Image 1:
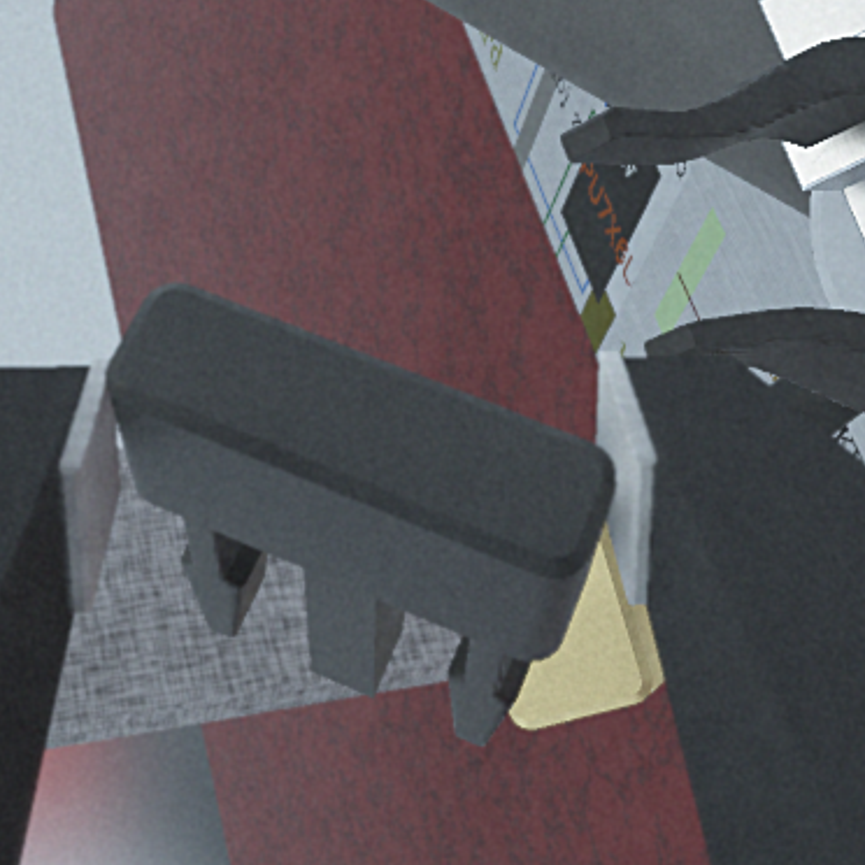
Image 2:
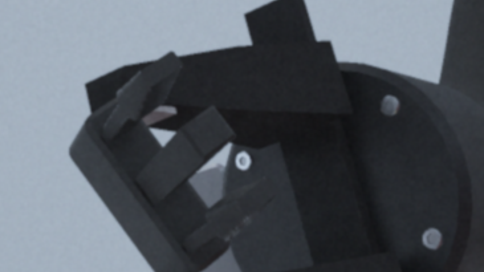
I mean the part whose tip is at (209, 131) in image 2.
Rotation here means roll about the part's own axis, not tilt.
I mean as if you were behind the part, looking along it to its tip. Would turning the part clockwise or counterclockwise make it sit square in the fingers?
counterclockwise
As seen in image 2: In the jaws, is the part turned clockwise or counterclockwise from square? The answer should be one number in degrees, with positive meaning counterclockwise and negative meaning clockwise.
24.5
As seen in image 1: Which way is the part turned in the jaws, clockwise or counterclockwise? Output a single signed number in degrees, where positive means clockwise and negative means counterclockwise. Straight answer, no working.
24.5
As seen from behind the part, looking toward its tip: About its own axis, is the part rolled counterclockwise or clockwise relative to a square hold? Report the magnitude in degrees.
clockwise, 24.5°
